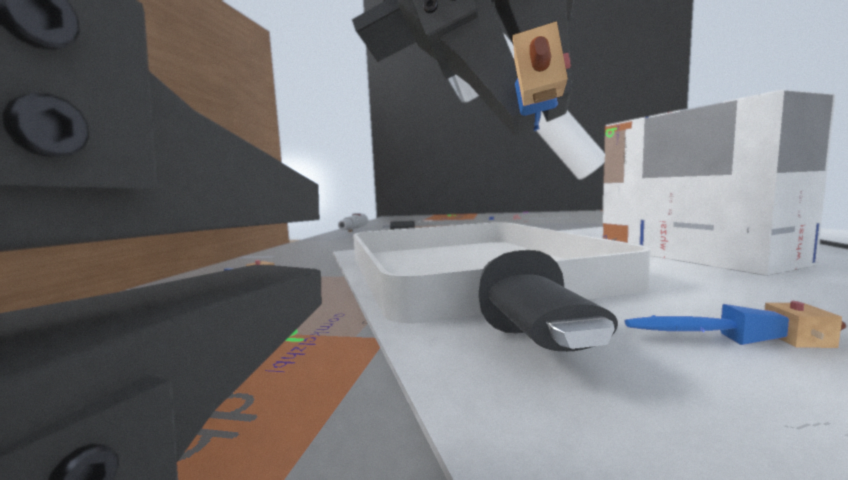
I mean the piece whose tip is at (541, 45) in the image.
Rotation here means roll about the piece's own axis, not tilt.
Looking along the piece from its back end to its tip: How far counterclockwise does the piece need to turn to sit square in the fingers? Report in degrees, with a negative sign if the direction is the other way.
-10
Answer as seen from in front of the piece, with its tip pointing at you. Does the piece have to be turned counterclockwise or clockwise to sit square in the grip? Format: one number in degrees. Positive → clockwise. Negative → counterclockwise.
-10
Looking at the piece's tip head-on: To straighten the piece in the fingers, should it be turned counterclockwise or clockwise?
counterclockwise
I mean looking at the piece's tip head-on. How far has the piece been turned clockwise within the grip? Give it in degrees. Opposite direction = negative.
10
